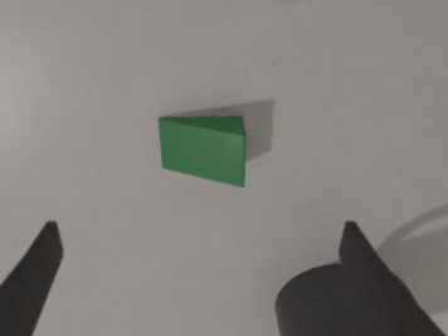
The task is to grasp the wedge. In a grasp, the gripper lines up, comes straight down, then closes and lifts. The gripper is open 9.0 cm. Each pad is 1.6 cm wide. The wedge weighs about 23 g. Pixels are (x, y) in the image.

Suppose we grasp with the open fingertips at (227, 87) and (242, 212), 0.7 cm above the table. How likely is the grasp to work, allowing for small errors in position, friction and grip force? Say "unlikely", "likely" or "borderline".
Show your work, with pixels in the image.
Way in: clear.
The fingers overlap it by 1.8 cm from their tips.
Width at the pads: 3.6 cm
Once gripped, the pads press on it about 5° from head-on.
Weight: about 23 g
Center of mass: (212, 148), 1.5 cm horizontally from the middle of where it's gripped
The pads can hold that.
Answer: likely
